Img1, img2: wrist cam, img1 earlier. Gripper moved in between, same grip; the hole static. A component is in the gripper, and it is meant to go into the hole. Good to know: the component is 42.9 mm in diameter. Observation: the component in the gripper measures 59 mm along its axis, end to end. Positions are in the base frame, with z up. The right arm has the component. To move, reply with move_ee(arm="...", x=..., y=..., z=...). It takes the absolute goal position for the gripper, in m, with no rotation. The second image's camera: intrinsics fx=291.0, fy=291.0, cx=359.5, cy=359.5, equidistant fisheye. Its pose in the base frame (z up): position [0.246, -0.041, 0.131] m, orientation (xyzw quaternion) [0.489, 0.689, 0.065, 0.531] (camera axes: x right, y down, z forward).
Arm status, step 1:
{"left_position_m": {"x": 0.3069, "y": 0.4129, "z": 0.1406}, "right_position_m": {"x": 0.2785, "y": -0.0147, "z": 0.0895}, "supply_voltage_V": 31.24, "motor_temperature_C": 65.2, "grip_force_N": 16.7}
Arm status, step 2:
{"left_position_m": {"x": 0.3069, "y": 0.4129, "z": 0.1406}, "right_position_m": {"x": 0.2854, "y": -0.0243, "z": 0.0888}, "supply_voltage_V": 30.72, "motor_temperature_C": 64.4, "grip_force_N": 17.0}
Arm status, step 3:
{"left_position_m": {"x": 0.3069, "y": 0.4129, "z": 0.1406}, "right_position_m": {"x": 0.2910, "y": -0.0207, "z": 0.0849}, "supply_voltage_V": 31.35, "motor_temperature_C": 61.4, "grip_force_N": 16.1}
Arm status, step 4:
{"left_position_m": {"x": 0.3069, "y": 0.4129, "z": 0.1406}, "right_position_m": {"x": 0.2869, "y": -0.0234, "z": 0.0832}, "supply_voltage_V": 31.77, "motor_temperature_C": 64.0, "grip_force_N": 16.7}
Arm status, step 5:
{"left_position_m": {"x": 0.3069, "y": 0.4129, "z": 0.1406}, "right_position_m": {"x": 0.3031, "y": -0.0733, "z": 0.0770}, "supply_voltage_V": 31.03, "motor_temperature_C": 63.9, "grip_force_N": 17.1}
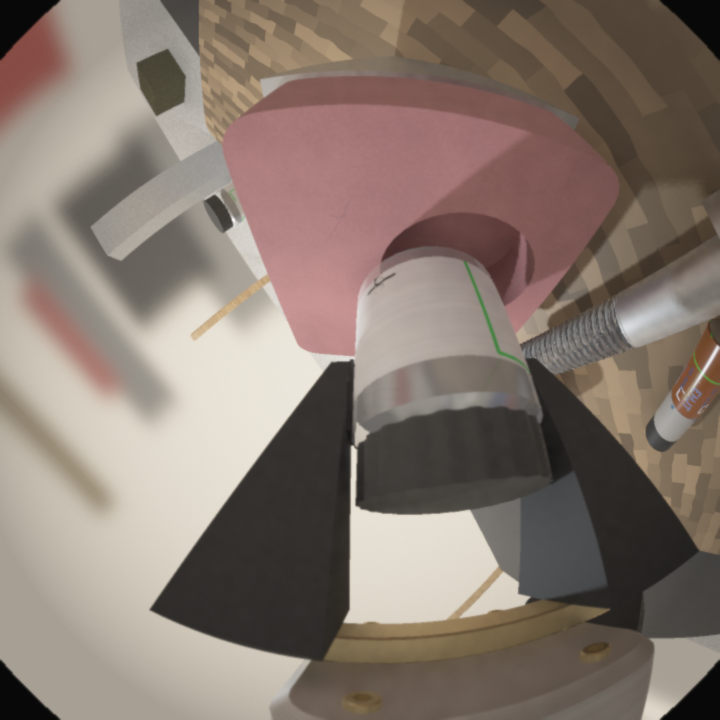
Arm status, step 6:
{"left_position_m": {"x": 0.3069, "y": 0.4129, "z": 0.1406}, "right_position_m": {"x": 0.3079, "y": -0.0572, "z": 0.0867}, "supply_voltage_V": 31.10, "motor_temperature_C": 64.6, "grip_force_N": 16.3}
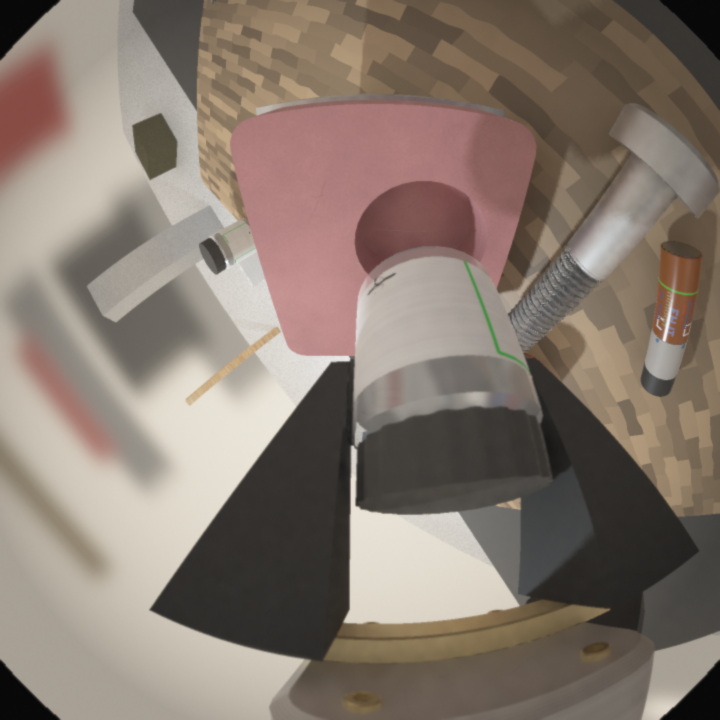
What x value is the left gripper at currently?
0.3069

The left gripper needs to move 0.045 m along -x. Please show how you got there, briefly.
Now at {"x": 0.3069, "y": 0.4129, "z": 0.1406}
Move by {"x": -0.0450, "y": 0.0000, "z": 0.0000}
x: 0.3069 - 0.0450 = 0.2619
y: 0.4129 + 0.0000 = 0.4129
z: 0.1406 + 0.0000 = 0.1406
Answer: move_ee(arm="left", x=0.2619, y=0.4129, z=0.1406)

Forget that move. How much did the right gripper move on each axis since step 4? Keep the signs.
{"x": 0.0210, "y": -0.0338, "z": 0.0035}

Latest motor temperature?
64.6 C
